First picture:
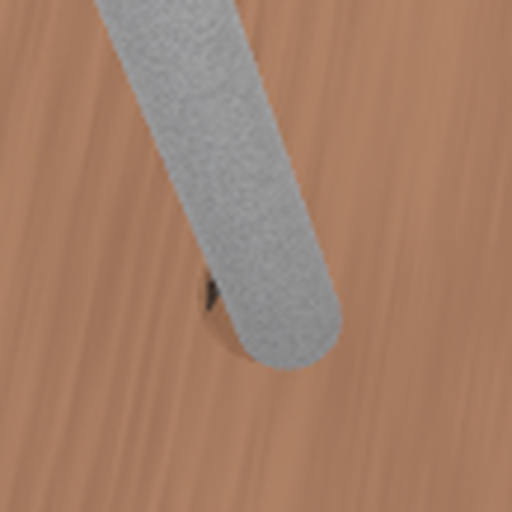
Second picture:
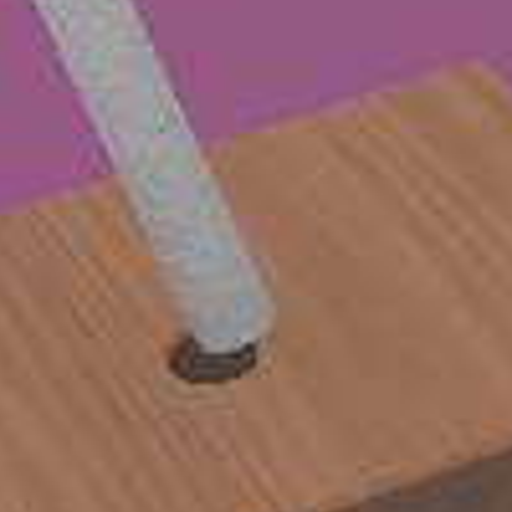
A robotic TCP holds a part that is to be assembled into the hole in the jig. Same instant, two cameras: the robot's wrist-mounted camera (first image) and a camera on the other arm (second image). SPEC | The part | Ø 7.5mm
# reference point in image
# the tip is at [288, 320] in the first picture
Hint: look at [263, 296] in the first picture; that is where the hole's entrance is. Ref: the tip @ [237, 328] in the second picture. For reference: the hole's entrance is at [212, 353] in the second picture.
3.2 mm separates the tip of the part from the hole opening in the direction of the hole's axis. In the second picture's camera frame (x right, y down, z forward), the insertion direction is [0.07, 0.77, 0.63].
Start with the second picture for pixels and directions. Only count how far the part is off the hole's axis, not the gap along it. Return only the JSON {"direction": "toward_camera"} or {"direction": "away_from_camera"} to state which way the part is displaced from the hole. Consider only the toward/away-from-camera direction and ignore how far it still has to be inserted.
{"direction": "toward_camera"}
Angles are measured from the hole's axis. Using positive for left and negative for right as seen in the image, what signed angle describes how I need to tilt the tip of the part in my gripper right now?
18°
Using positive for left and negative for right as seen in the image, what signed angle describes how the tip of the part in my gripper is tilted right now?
-18°
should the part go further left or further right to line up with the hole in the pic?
further left
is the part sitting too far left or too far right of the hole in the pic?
too far right
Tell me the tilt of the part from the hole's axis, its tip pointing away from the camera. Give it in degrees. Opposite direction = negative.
-9
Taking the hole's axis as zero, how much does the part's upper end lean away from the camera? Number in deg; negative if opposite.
9
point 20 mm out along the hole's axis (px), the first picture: [268, 254]
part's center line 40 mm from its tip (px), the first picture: [179, 38]
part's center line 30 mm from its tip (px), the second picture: [106, 50]
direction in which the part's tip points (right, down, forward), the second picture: [0.38, 0.79, 0.48]
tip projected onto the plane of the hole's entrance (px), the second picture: [239, 356]
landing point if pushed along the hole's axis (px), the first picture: [287, 325]
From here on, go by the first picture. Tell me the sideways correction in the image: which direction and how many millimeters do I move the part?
Left, 1.6 mm
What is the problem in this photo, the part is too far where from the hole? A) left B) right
B
